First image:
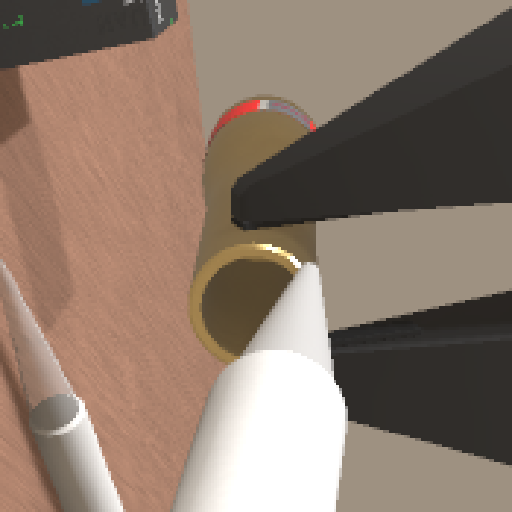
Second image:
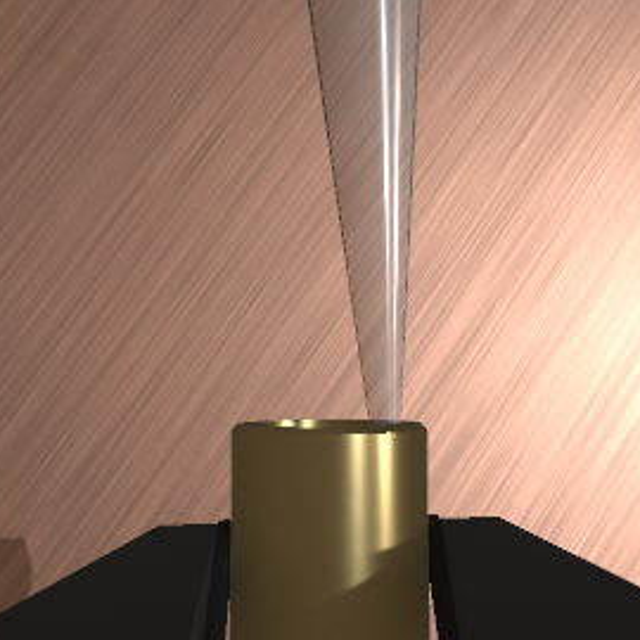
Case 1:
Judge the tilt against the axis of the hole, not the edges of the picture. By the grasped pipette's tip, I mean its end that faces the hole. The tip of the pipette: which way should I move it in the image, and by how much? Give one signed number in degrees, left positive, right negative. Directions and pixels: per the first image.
4°
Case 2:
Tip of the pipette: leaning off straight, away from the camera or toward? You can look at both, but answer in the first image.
Toward
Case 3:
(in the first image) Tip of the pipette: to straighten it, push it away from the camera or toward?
Away
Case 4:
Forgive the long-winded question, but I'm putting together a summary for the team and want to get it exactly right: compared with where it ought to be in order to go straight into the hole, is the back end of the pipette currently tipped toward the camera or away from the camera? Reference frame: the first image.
Away
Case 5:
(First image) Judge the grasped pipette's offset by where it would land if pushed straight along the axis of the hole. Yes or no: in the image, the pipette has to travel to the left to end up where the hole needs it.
Yes
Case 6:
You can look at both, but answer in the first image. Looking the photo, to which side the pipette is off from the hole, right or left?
Right
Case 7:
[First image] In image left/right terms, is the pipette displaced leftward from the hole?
No
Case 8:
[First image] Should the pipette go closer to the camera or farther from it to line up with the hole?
Farther
